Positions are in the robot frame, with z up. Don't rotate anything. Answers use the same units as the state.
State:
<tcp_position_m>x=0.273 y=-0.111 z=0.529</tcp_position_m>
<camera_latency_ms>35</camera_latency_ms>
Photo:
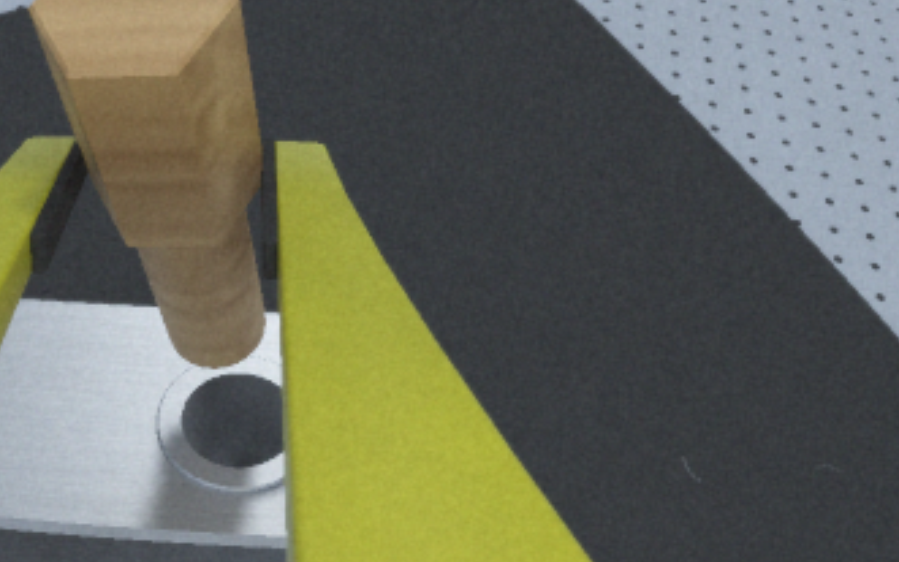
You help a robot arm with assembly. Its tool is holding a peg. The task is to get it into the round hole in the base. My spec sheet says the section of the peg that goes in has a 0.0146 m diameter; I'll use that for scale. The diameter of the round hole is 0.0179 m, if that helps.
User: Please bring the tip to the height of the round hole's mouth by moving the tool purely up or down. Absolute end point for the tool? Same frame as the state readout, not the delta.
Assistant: x=0.273 y=-0.111 z=0.513
